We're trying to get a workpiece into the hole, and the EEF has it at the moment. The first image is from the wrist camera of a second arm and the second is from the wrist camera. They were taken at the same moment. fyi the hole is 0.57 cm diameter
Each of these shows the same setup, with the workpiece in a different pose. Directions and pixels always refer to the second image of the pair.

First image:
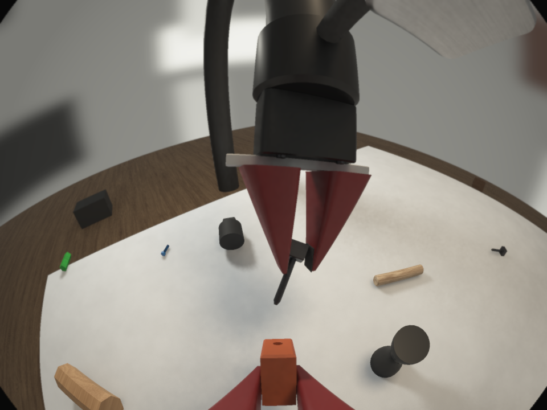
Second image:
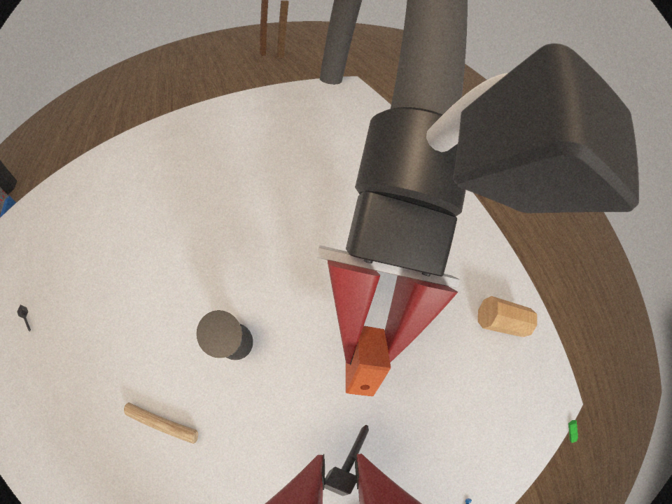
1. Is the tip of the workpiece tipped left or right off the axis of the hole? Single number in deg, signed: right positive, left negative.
23

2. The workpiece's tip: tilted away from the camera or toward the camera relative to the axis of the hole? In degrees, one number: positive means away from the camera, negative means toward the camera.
3
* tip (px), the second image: [366, 425]
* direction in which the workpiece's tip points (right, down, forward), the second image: [0.41, -0.37, 0.83]

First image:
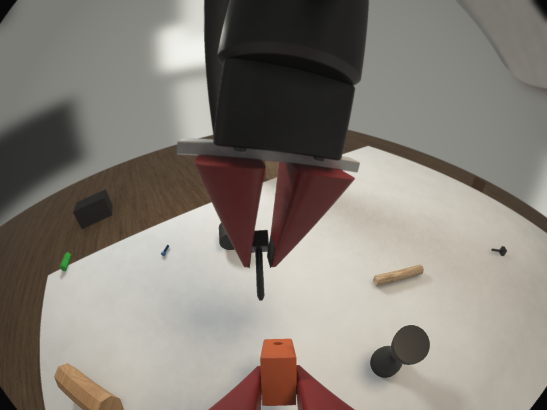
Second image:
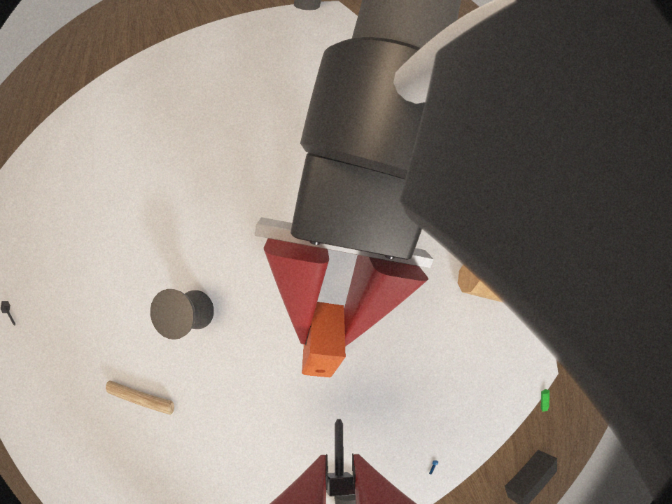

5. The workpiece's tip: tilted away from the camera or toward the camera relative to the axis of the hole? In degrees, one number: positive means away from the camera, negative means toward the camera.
-12
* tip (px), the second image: [338, 418]
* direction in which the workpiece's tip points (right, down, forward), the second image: [0.00, -0.80, 0.60]
